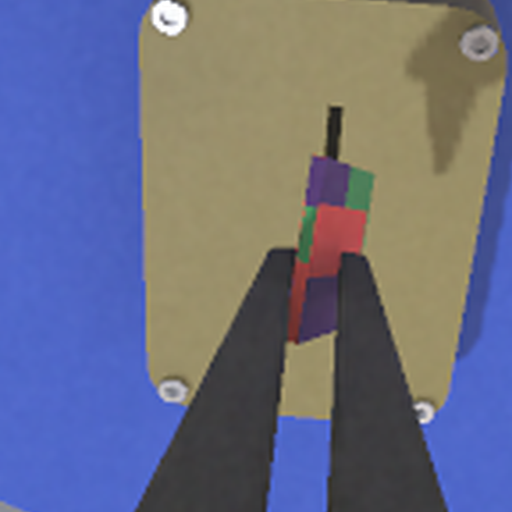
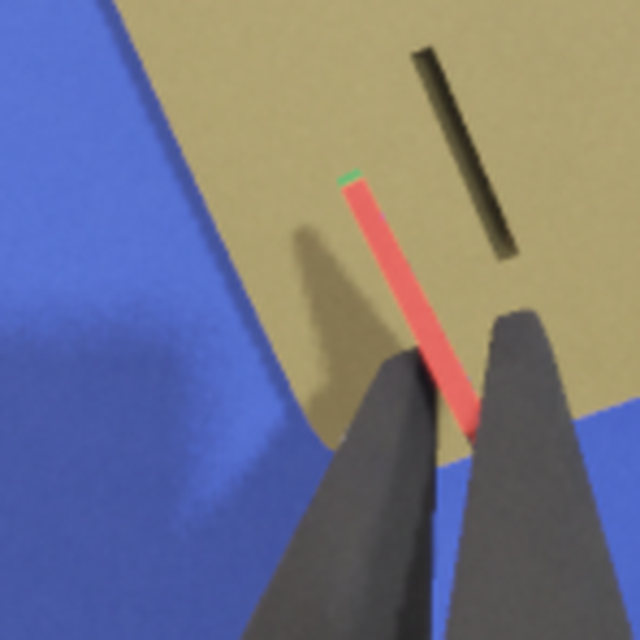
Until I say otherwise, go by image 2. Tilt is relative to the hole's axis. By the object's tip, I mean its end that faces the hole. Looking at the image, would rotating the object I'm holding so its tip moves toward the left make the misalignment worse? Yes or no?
Yes
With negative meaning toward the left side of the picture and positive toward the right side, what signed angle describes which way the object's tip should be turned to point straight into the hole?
+31.4°
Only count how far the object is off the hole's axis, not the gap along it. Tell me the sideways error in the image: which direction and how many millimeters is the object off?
Left, 3.2 mm
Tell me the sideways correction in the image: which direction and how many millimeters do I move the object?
Right, 3.2 mm
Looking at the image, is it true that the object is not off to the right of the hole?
Yes
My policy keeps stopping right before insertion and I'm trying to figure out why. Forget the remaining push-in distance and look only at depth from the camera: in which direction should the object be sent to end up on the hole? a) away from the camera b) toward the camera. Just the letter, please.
b
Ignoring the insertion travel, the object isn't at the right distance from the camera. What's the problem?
It's too far from the camera.
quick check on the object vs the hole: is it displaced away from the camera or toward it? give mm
away from the camera, 4.3 mm
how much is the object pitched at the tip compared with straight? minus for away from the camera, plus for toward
+15.1°
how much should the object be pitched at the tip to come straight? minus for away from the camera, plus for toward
-15.1°
